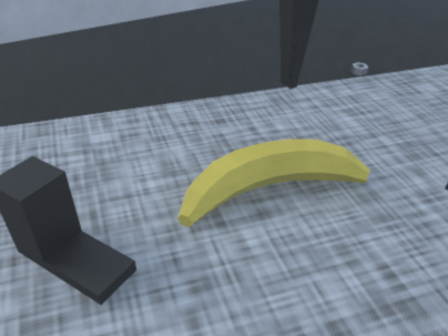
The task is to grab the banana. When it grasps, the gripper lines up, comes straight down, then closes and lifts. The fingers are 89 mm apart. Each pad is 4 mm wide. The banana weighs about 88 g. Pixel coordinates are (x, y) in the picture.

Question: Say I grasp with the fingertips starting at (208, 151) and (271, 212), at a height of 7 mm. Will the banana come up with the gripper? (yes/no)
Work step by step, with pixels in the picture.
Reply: Way in: clear.
The fingers overlap it by 23 mm from their tips.
Width at the pads: 33 mm
Once gripped, the pads press on it about 5° from head-on.
Weight: about 88 g
Center of mass: (269, 170), 25 mm horizontally from the middle of where it's gripped
The pads can hold that.
Answer: yes
